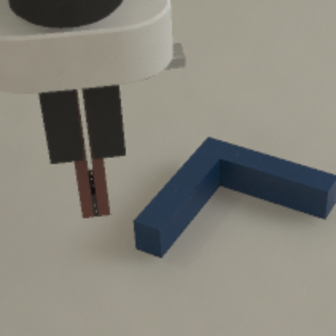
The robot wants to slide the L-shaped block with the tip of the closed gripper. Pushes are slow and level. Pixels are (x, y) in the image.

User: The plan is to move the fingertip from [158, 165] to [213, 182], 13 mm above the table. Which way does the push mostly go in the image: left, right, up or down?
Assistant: right

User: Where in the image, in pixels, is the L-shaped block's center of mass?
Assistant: [227, 188]

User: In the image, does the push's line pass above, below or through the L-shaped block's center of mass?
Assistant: Through it

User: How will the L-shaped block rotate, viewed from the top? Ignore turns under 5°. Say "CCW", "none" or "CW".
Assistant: none
